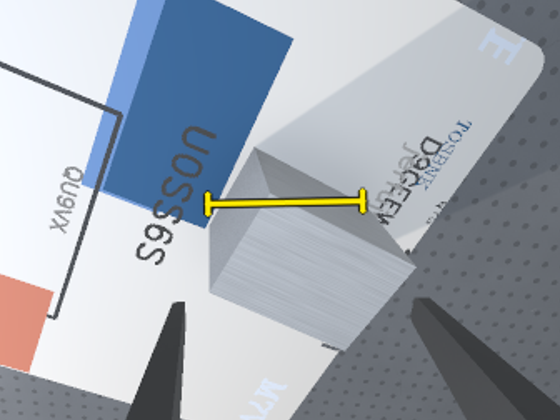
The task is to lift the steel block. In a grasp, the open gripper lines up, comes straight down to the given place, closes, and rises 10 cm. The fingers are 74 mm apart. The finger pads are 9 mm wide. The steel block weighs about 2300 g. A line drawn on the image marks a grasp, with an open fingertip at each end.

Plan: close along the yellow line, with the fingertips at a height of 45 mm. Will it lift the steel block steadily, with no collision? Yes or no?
No
